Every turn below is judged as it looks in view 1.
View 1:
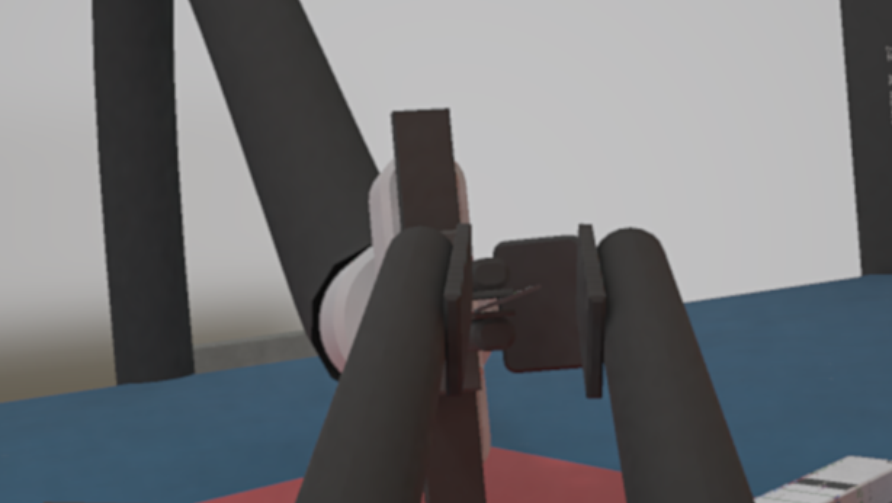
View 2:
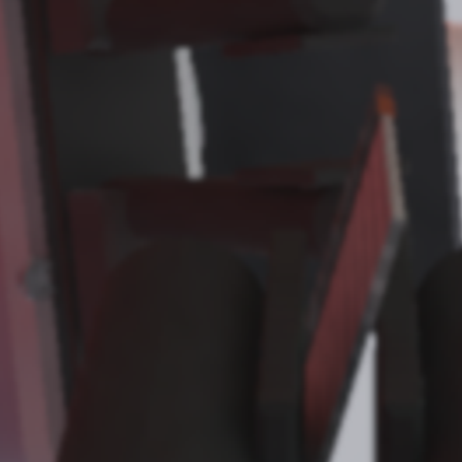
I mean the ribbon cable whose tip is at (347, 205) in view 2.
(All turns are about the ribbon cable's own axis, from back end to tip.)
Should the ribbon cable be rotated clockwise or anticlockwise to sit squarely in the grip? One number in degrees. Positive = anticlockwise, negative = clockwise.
-16
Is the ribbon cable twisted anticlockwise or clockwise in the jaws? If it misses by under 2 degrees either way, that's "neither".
anticlockwise
